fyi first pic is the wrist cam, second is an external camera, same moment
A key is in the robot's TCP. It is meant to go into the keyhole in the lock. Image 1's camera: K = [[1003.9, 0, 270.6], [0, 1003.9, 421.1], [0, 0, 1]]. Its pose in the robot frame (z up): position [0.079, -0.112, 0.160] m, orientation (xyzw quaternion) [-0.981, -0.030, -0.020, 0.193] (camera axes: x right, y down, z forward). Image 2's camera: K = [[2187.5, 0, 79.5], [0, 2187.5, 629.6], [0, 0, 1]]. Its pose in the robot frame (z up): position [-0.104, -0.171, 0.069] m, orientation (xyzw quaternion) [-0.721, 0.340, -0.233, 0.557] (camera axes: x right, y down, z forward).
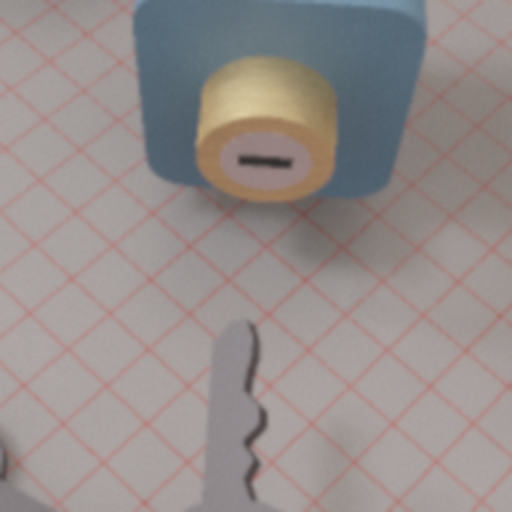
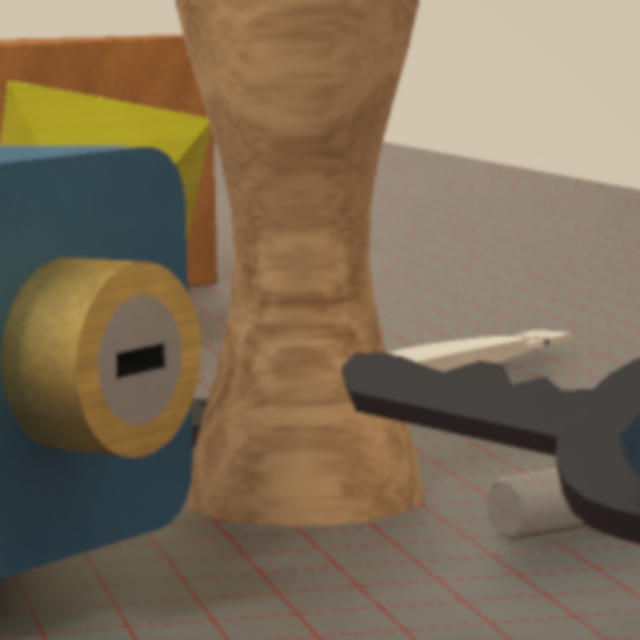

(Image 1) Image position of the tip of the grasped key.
(243, 323)
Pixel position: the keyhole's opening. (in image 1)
(265, 161)
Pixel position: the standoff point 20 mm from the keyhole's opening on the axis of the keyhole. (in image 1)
(258, 273)
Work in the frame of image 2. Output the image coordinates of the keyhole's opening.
(140, 360)
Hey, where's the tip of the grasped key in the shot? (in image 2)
(349, 371)
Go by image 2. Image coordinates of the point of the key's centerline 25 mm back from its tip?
(571, 417)
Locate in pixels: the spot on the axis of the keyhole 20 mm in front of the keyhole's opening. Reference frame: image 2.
(287, 373)
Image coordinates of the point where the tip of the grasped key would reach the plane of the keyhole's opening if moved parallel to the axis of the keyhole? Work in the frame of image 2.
(130, 351)
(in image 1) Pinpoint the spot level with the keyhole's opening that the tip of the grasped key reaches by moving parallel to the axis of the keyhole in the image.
(255, 156)
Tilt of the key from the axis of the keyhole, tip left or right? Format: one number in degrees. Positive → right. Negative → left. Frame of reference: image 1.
-1
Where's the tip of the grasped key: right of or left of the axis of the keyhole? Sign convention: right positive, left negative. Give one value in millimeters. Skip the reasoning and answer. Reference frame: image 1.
-1.7
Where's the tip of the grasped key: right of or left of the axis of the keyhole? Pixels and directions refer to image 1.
left
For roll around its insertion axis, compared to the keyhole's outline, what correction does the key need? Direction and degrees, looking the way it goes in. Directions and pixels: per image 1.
Clockwise 29°
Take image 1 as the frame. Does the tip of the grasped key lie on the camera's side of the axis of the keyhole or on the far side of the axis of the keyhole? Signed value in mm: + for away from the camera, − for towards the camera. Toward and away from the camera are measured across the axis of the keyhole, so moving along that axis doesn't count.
-1.2
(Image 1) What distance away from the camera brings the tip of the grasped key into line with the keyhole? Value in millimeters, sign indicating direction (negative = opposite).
1.2
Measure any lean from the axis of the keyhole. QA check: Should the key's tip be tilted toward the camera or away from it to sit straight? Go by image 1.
The tip should be tilted 6° away from the camera.
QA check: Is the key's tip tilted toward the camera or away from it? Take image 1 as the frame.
The tip is tilted 6° toward the camera.
